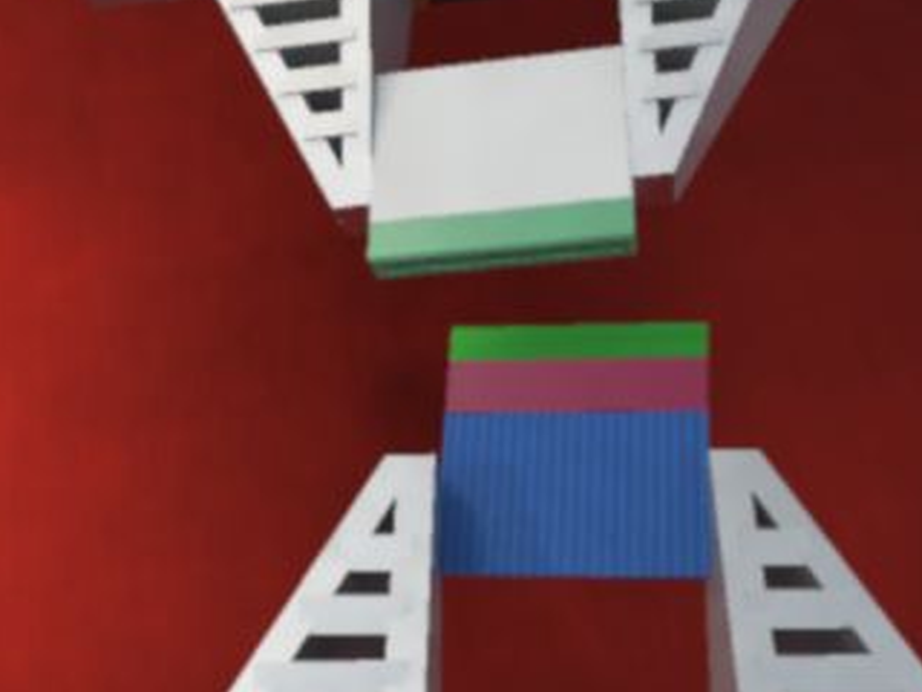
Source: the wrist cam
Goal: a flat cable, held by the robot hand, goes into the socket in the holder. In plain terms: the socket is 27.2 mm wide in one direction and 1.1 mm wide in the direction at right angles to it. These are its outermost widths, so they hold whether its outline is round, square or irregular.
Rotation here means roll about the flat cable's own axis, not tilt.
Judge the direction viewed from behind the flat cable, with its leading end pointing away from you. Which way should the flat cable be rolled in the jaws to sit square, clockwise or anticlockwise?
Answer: clockwise
